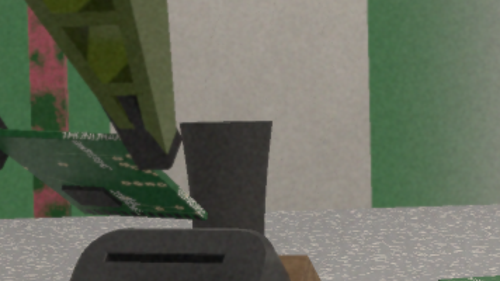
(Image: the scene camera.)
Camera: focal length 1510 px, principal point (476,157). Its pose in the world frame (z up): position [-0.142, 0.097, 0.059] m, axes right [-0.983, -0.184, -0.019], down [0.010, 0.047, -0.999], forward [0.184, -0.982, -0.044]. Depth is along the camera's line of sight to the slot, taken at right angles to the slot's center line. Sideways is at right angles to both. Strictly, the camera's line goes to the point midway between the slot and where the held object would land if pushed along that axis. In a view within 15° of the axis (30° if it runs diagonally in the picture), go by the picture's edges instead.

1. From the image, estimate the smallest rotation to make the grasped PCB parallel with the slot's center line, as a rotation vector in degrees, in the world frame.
[18, 2, -4]
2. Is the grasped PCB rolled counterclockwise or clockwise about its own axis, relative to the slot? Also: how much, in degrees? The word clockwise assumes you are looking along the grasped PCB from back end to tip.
0°
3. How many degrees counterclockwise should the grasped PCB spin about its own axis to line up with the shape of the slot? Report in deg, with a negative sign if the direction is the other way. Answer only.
0
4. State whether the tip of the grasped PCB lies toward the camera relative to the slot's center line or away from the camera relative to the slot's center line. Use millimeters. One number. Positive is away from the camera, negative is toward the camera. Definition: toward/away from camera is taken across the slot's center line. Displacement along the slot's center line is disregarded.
3.6
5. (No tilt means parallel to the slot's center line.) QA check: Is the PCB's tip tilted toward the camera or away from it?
The tip is tilted 17° away from the camera.
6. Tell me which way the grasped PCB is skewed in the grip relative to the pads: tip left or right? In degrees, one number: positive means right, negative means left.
-6
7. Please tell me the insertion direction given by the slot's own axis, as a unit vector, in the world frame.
[-0.06, -0.76, -0.65]
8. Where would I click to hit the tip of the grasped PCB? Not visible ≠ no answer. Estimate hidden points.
(146,214)
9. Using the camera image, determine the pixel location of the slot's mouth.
(163,257)
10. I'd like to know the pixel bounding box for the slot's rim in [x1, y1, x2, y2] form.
[104, 253, 224, 262]
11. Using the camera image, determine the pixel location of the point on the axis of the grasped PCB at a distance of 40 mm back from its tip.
(70,149)
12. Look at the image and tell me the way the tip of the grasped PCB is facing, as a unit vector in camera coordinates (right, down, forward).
[0.16, 0.34, 0.93]
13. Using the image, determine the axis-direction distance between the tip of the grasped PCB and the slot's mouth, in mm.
10.7 mm
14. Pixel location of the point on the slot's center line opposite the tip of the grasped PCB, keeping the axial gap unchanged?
(144,229)
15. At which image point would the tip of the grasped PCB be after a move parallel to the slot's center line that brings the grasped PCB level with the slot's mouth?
(164,242)
